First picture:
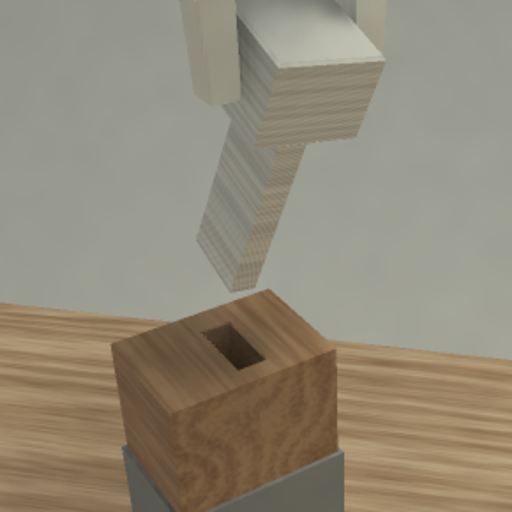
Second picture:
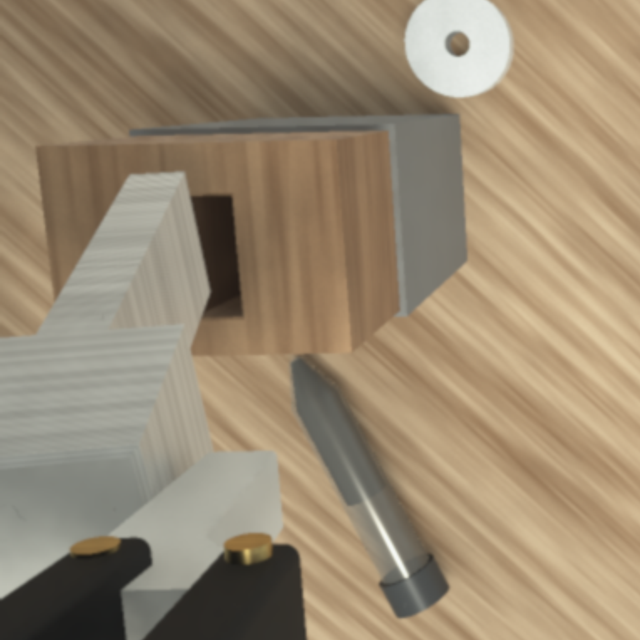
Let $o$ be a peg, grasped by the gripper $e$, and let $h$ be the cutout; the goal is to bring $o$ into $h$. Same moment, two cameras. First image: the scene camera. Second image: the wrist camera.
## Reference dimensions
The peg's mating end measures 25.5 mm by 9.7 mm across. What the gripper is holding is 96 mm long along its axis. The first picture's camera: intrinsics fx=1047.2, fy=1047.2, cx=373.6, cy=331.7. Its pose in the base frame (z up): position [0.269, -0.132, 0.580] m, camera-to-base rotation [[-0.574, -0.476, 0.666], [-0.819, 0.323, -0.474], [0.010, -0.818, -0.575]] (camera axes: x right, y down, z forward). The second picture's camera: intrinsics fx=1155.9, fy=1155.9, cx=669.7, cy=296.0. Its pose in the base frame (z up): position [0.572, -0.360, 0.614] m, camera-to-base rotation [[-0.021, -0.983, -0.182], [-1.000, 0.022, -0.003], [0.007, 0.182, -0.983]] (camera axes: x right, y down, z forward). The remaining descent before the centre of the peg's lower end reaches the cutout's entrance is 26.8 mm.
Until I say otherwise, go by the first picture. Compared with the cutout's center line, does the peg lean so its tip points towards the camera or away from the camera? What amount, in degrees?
Away, 13°
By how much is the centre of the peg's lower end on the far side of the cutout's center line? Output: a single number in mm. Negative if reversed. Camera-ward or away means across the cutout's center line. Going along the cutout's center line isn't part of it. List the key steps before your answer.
The first picture: tip at (224, 265), cutout at (233, 345)
The second picture: tip at (171, 233), cutout at (211, 257)
Let g be the gap along the axis, d the offset away from the first picture's camera, and s the offset to the right in the first picture
s ≈ -0.6 mm
In the first picture it looks 27.2 mm out along the axis: 0.81 g + 0.58 d = 27.2
In the second picture it looks 4.7 mm out along the axis: 0.39 g - 0.66 d - 0.64 s = 4.7
Solving: g = 26.9 mm, d = 9.3 mm
=> 9.3
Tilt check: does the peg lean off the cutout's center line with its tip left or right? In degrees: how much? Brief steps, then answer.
Tip at (224, 265)
50 mm back along its center line: (261, 150)
If it were straight, that would be at (213, 128)
The difference has a component of 46.0 px right
At about 3.25 px/mm, that's 46.0 / 3.25 = 14.2 mm
Its rear end leans asin(14.2 / 50) = 16° that way, so its tip points left
=> Left, 16°
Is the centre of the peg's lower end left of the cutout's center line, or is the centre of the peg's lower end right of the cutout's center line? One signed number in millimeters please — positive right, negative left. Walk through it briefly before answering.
Tip at (224, 265), cutout at (233, 345)
Gap along the axis ≈ 26.8 mm
Pushed straight in, it lands at (230, 330)
Its miss has a component of 1.9 px left
Scale that way ≈ 2.88 px/mm
Offset = 1.9 / 2.88 = 0.7 mm
=> -0.7
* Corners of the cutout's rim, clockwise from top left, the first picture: (201, 331), (228, 322), (266, 358), (238, 369)
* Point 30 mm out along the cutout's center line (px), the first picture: (227, 271)
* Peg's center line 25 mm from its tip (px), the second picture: (143, 296)
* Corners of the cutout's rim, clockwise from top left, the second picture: (180, 196), (231, 195), (242, 317), (192, 318)
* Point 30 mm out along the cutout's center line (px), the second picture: (151, 280)
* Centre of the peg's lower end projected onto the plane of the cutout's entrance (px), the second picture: (224, 217)
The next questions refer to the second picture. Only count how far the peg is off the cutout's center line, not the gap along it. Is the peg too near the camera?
Yes
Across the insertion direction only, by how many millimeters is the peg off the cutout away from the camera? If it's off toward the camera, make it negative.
-5.9 mm
